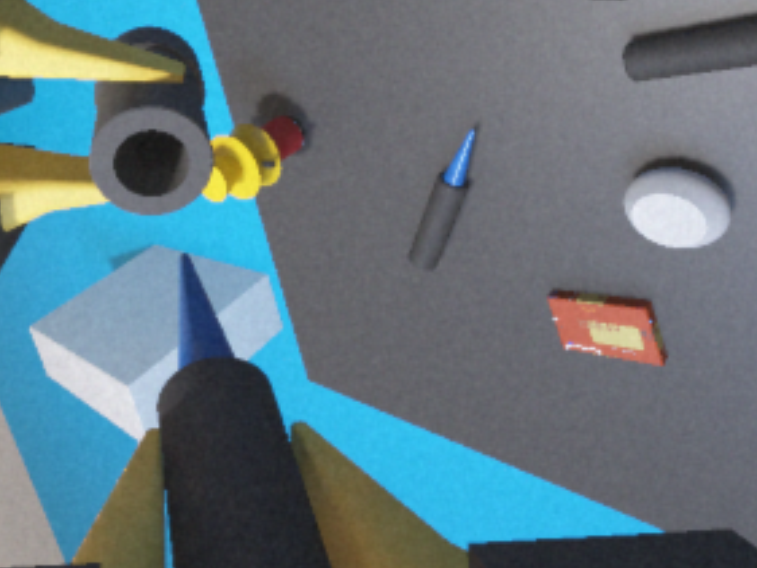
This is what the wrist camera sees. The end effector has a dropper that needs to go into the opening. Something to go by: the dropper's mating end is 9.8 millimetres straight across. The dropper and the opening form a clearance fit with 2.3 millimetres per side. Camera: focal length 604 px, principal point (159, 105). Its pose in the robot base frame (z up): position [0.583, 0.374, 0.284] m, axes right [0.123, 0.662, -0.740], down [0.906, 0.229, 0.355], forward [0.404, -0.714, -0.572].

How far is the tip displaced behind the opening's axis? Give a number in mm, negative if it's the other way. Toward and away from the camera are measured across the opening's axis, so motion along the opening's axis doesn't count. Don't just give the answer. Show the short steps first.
Tip at (184, 257), opening at (151, 164)
Gap along the axis ≈ 9.0 mm
Pushed straight in, it lands at (181, 228)
Its miss has a component of 66.0 px away from the viewer
Scale that way ≈ 4.46 px/mm
Offset = 66.0 / 4.46 = 14.8 mm
So: 14.8
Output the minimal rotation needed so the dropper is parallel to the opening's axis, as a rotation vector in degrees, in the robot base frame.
[4, 1, -1]
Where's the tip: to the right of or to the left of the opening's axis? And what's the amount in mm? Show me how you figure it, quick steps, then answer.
Tip at (184, 257), opening at (151, 164)
Gap along the axis ≈ 9.0 mm
Pushed straight in, it lands at (181, 228)
Its miss has a component of 25.4 px to the right
Scale that way ≈ 5.24 px/mm
Offset = 25.4 / 5.24 = 4.8 mm
So: right, 4.8 mm
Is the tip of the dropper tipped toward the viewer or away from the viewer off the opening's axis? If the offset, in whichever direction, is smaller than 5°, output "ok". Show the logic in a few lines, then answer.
If it were straight, the dropper would be seen about 38° from end-on
It's seen about 36° from end-on
Its rear end leans 38 - 36 = 2° toward the viewer, so its tip points away from the viewer
So: ok
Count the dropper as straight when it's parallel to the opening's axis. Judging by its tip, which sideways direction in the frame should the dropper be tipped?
Right
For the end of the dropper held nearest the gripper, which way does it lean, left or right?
right
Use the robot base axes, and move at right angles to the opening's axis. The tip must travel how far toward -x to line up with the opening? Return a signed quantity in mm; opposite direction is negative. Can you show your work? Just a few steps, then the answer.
Move to the right ≈ -4.8 mm, along [0.06, 0.65, -0.76]
Move away from the viewer ≈ -14.8 mm, along [1.00, -0.04, 0.05]
x: -4.8 × 0.06 + -14.8 × 1.0 = -15.1 mm
So: 15.1
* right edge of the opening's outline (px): (190, 161)
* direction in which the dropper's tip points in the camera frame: [-0.09, -0.37, 0.93]
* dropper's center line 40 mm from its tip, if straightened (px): (205, 465)
